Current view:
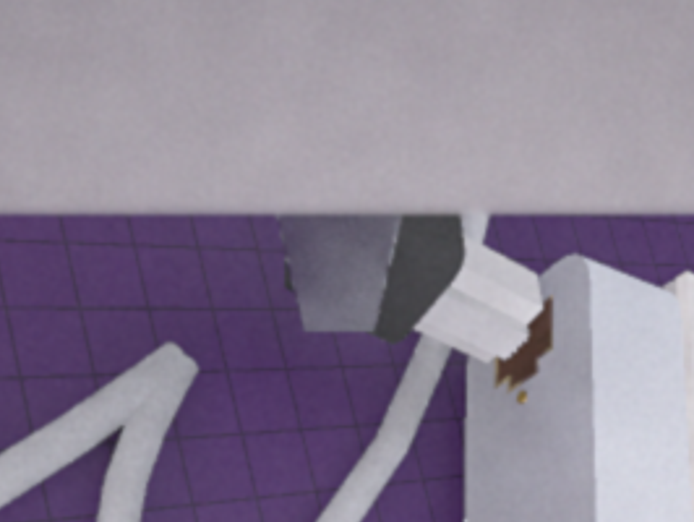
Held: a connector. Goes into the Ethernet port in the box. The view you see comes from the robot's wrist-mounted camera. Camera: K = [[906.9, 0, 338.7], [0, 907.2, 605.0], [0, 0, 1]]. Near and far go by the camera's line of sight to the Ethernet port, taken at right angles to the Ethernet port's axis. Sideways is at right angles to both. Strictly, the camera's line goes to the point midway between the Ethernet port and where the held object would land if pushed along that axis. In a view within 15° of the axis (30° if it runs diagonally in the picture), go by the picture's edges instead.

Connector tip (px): [513, 320]
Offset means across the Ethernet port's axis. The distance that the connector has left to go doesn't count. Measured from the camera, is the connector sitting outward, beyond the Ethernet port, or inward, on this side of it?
Inward
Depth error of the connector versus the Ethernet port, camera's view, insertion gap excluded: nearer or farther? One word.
nearer
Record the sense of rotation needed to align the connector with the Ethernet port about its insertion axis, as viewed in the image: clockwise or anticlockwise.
clockwise
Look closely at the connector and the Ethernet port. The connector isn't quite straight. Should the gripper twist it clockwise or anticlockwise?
clockwise
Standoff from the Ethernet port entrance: 5.0 mm
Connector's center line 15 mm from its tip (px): [426, 277]
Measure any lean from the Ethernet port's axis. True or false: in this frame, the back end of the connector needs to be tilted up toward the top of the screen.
False
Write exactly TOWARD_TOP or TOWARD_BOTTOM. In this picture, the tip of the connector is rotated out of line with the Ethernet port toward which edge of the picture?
TOWARD_BOTTOM
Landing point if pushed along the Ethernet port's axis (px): [541, 330]
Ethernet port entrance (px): [522, 343]
